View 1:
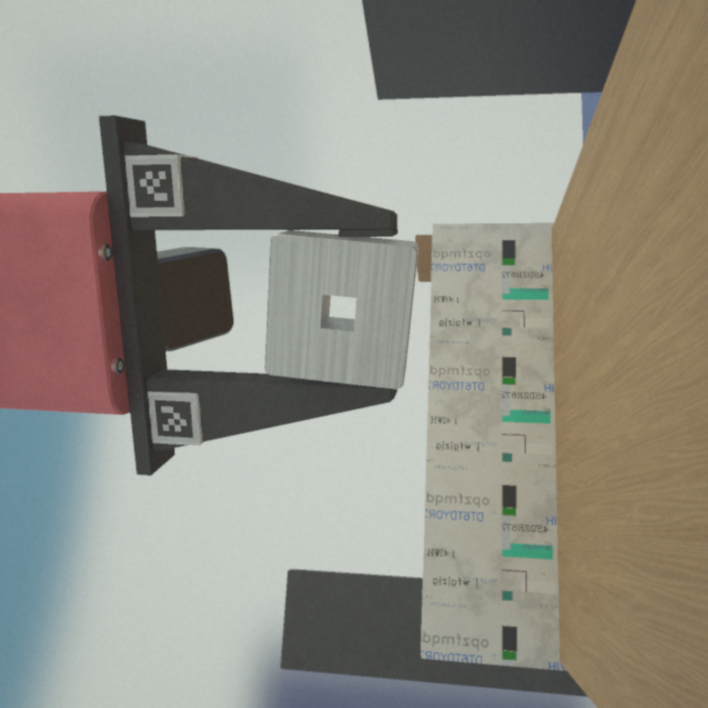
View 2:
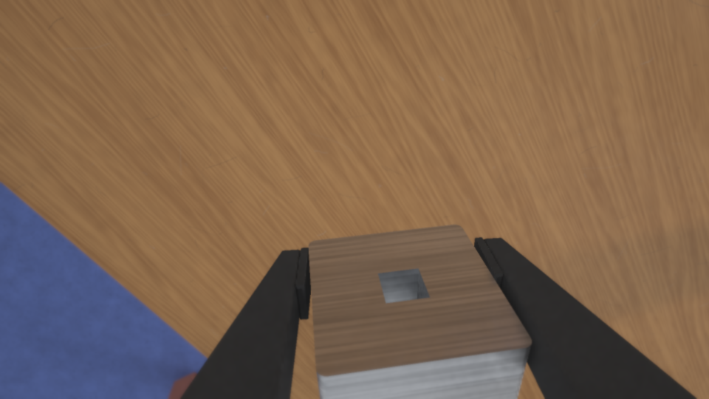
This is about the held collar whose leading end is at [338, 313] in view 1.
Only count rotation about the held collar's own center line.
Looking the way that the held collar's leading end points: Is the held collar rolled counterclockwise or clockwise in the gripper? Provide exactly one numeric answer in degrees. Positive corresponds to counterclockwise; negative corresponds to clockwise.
+5

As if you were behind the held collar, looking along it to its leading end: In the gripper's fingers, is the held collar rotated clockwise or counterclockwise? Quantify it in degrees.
5 degrees counterclockwise

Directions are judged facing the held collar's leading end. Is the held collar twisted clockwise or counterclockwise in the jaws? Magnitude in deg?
5 degrees clockwise

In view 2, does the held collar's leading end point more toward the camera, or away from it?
Away

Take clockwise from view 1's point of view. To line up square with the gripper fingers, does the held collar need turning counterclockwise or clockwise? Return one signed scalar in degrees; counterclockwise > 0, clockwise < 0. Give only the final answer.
+5
